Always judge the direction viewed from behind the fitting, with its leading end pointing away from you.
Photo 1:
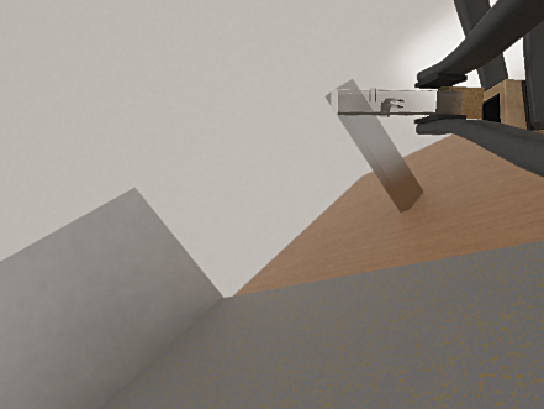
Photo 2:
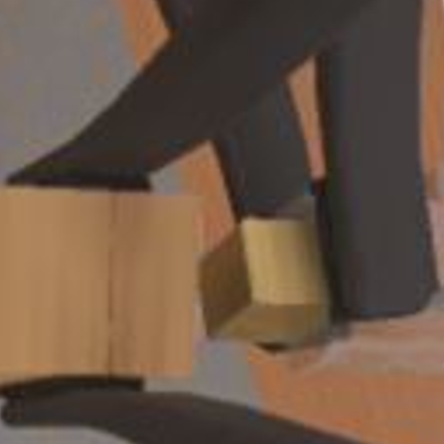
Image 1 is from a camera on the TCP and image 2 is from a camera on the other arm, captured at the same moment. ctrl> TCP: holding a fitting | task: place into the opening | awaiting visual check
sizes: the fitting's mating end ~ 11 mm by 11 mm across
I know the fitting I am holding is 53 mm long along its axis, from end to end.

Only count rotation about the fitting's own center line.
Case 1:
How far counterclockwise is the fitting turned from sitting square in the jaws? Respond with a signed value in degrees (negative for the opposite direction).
-10
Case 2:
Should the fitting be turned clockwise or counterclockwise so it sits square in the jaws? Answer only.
counterclockwise
